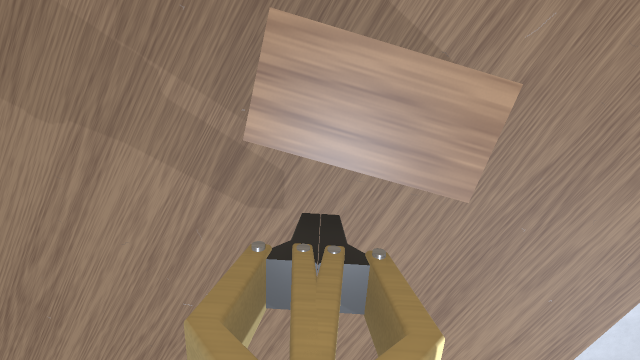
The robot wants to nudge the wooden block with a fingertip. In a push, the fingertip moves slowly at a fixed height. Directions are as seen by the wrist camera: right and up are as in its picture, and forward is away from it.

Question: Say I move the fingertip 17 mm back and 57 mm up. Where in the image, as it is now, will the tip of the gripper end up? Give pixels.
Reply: [319, 100]

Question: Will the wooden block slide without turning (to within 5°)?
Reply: No
